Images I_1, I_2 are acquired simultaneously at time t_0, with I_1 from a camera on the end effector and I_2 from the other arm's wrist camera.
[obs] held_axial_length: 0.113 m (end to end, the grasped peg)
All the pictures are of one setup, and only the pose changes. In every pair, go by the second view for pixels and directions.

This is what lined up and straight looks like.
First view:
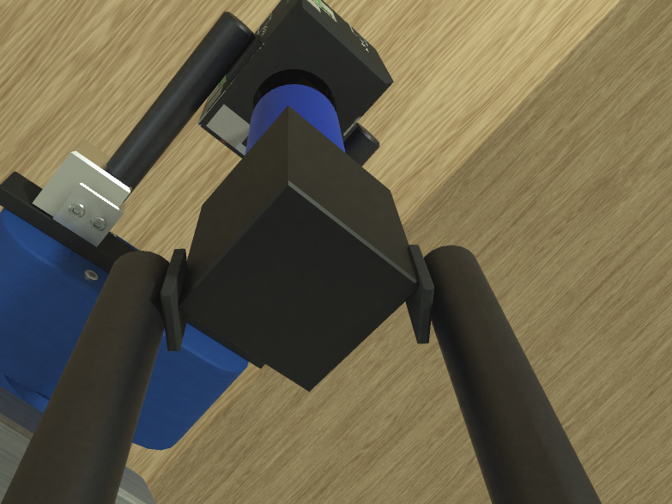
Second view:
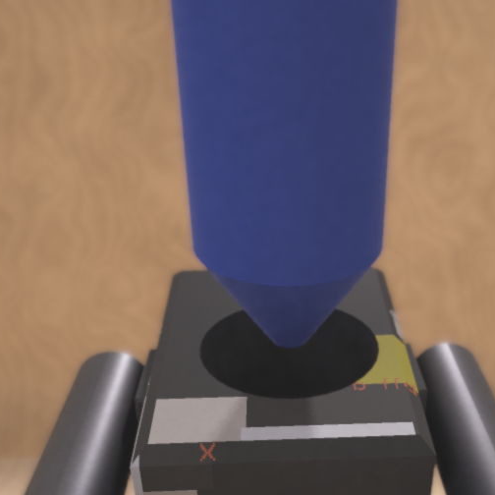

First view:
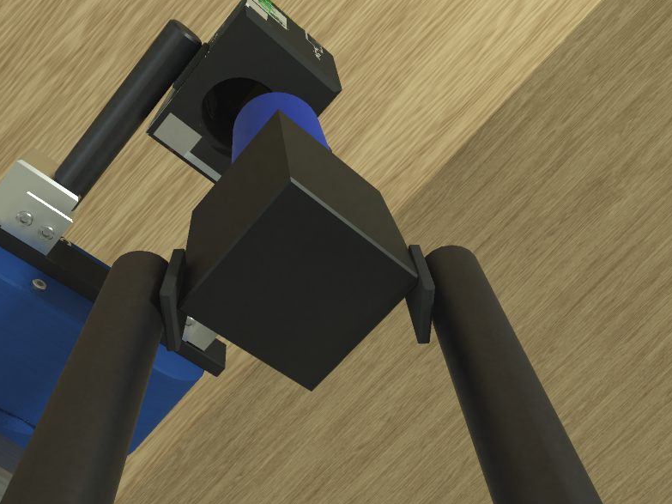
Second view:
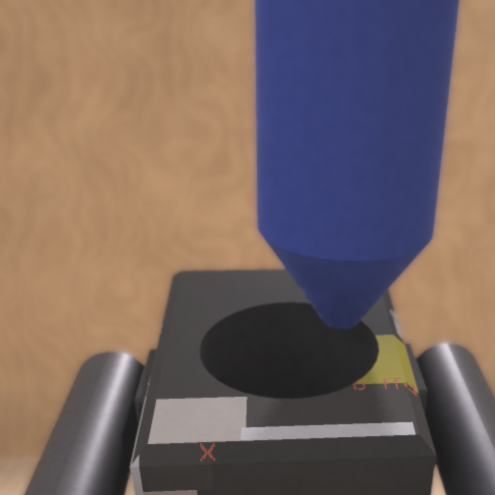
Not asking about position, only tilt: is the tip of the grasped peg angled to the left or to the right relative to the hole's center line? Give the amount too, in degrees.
left, 1 degree
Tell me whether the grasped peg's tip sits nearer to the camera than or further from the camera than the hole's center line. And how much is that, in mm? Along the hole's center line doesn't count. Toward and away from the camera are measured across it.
further, 7.1 mm
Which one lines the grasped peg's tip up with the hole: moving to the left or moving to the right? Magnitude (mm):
left, 8.1 mm
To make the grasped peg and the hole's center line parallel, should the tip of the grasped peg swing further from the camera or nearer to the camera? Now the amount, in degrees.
further, 4 degrees
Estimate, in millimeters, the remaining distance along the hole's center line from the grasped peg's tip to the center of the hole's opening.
0.3 mm
